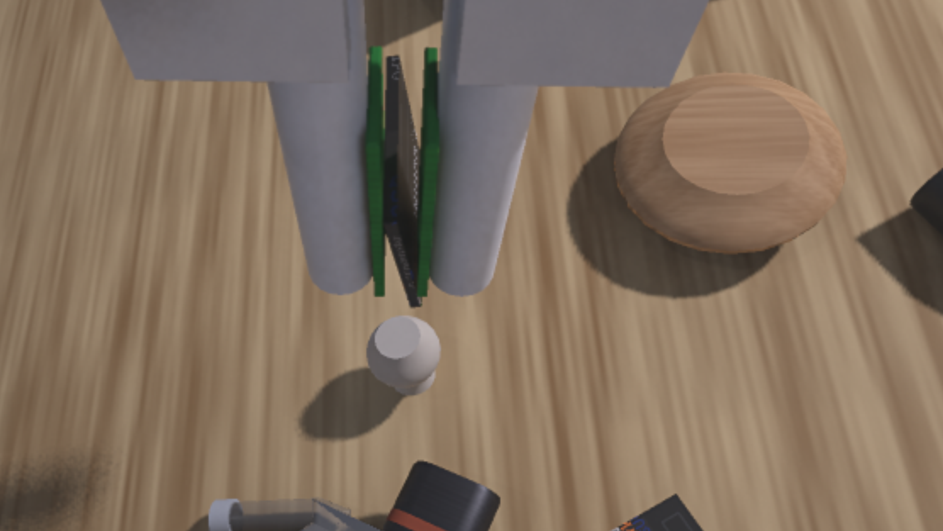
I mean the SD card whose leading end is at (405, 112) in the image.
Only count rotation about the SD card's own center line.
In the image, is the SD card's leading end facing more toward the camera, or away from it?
Away
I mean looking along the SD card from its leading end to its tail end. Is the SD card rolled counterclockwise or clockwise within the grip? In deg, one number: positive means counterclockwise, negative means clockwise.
-10
